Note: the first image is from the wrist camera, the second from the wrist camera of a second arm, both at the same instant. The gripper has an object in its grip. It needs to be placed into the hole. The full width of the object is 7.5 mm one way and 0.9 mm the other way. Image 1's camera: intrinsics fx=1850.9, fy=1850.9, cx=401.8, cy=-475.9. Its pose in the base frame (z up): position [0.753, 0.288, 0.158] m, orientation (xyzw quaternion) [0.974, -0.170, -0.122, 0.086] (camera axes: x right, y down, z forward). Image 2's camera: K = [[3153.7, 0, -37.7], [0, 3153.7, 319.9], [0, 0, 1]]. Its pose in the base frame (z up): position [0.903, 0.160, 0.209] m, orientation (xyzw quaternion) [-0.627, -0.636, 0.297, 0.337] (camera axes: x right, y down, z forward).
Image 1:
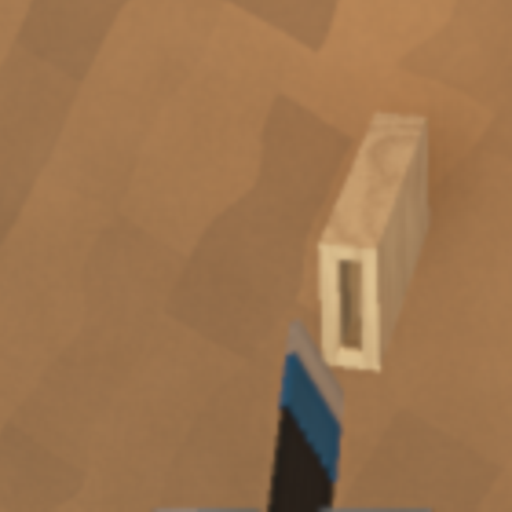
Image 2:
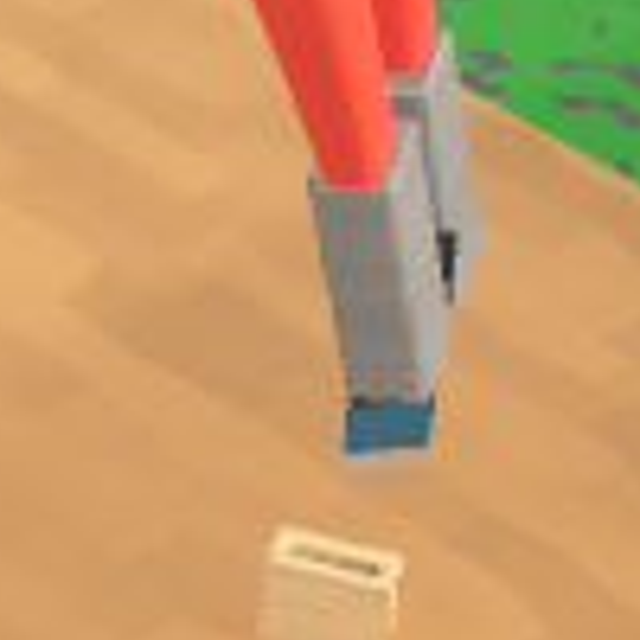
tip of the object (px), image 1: x=317, y=358
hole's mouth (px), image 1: x=349, y=307
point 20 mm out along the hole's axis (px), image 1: x=286, y=470
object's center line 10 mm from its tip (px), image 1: x=307, y=445
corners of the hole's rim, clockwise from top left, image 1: x=337, y=261, x=358, y=264, x=361, y=352, x=340, y=350
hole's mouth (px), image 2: x=336, y=558
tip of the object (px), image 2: x=381, y=476
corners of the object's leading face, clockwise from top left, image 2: x=339, y=476, x=422, y=467, x=424, y=475, x=341, y=484
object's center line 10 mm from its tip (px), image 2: x=391, y=401
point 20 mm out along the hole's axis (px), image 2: x=365, y=385
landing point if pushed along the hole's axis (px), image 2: x=366, y=566
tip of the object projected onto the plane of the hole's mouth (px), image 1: x=348, y=278
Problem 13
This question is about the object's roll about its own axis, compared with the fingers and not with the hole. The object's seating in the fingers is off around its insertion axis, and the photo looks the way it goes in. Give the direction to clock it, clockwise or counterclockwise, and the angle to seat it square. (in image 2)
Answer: clockwise, 26°
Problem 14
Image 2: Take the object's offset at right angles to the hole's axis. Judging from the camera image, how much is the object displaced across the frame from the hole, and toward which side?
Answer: 2.8 mm toward the right
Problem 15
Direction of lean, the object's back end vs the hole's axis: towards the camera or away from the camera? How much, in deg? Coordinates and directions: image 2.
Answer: 11 degrees towards
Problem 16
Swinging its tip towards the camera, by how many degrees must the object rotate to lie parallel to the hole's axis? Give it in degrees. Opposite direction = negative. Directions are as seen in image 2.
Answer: 11
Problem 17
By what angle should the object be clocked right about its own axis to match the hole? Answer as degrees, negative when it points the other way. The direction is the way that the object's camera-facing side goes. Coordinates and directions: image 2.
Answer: -26
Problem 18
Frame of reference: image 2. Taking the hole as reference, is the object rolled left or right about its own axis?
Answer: right
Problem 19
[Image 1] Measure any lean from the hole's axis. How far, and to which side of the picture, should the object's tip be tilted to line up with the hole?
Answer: 10° to the right
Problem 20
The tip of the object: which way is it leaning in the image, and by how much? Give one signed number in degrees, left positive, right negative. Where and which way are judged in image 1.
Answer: 10°
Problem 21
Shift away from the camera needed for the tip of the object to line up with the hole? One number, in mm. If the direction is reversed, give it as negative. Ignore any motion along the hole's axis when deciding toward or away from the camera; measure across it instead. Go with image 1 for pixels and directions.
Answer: 2.6
